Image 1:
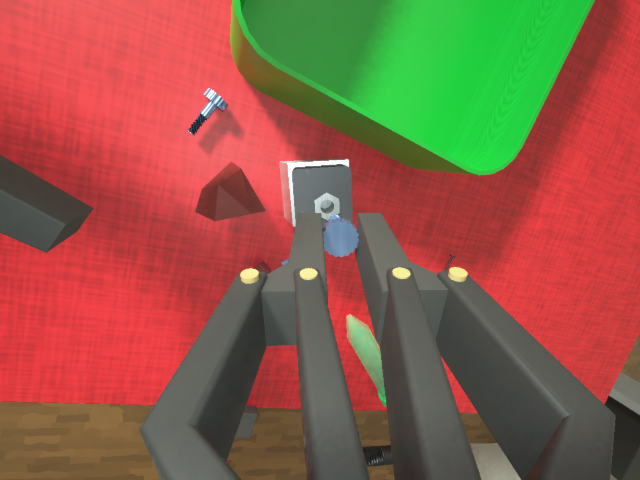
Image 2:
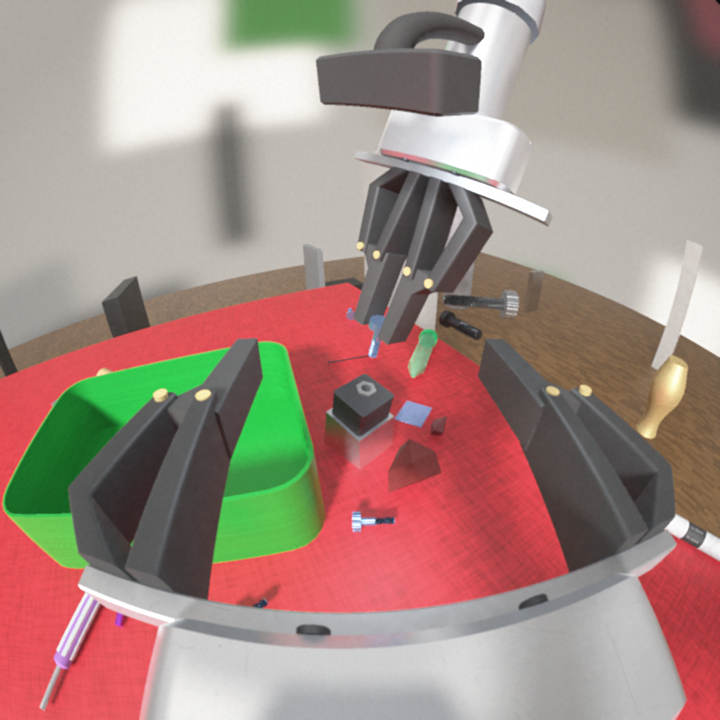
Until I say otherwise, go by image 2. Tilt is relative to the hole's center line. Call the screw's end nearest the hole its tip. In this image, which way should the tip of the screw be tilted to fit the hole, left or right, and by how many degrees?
Right, 3 degrees

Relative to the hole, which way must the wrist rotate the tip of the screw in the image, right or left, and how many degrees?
Right, 3 degrees

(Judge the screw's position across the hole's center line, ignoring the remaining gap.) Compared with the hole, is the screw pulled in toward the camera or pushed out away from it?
Pushed out

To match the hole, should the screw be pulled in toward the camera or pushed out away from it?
Pulled in
